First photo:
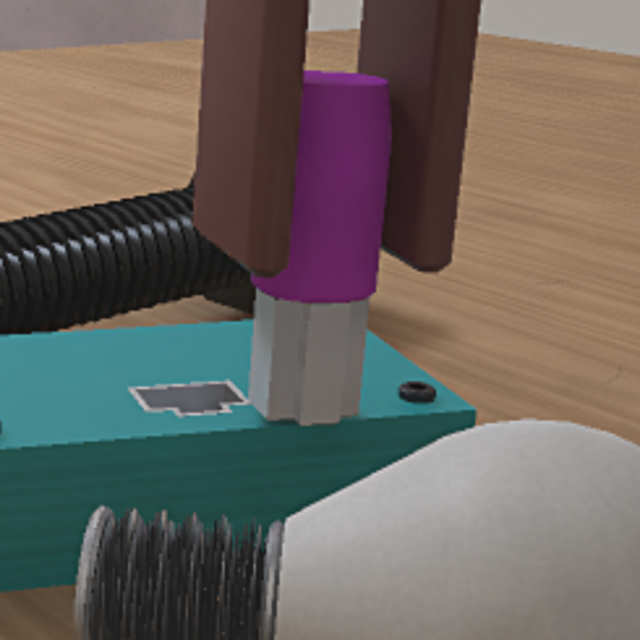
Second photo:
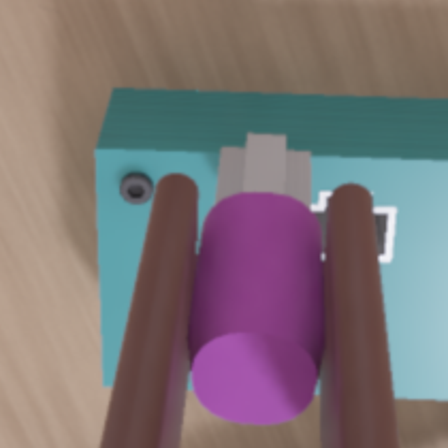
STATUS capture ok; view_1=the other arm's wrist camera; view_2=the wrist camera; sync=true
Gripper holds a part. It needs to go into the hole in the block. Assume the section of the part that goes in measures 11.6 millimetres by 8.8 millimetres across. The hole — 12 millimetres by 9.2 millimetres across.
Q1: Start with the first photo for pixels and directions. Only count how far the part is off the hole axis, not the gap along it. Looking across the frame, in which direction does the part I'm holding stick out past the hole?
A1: To the right.
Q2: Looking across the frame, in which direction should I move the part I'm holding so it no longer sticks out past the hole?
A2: To the left.
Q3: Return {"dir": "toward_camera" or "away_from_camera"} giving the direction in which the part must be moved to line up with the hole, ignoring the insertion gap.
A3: {"dir": "away_from_camera"}
